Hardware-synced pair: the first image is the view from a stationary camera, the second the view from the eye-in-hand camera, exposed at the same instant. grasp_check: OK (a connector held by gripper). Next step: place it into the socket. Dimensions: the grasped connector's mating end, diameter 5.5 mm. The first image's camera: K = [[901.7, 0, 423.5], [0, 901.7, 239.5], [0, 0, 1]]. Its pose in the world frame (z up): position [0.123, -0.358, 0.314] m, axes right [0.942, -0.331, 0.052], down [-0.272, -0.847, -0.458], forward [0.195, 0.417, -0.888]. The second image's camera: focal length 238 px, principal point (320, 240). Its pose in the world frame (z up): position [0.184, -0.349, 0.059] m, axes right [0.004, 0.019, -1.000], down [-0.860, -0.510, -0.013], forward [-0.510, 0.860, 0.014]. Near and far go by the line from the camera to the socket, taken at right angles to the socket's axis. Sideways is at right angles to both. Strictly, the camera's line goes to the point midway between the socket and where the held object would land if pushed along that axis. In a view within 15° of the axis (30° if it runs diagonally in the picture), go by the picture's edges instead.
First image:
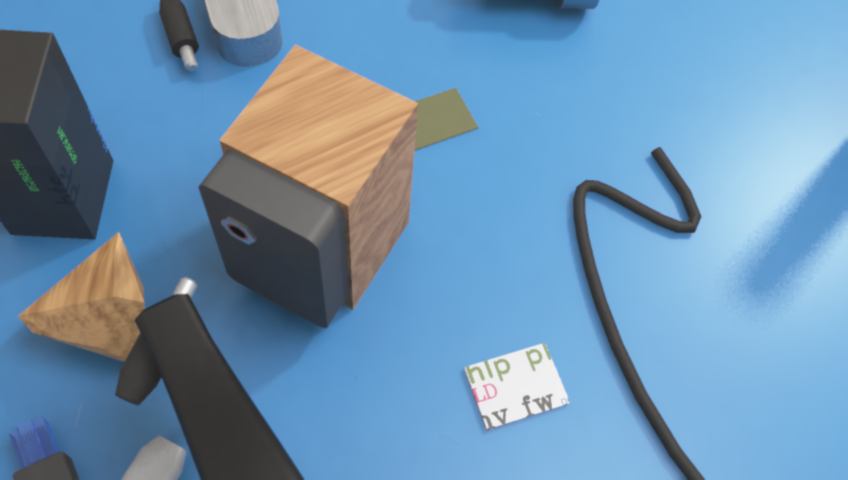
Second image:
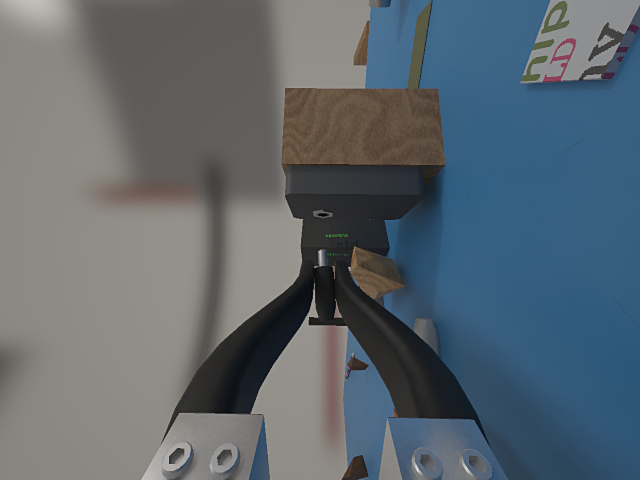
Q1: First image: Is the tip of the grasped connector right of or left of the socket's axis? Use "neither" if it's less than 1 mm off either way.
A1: Left
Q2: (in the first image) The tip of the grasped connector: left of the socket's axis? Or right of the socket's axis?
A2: Left
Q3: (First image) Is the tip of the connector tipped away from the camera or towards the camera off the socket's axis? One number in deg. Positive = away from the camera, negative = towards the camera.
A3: -1
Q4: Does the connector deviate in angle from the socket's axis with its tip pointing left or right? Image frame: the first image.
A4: Left
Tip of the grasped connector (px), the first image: (190, 280)
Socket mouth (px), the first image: (237, 231)
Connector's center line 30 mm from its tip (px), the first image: (143, 369)
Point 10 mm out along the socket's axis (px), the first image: (219, 256)
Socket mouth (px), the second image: (323, 214)
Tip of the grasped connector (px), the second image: (322, 250)
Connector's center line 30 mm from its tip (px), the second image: (325, 301)
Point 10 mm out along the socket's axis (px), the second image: (322, 230)
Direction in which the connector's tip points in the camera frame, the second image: [-0.05, -0.94, 0.33]
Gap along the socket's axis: 21.2 mm
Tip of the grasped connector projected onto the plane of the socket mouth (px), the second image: (323, 216)
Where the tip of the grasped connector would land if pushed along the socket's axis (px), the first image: (229, 227)
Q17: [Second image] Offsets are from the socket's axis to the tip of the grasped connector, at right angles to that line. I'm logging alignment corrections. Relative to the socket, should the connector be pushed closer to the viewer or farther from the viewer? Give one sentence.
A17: It should be pushed closer to the viewer.
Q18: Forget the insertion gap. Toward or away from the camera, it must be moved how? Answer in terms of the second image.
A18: Toward the camera
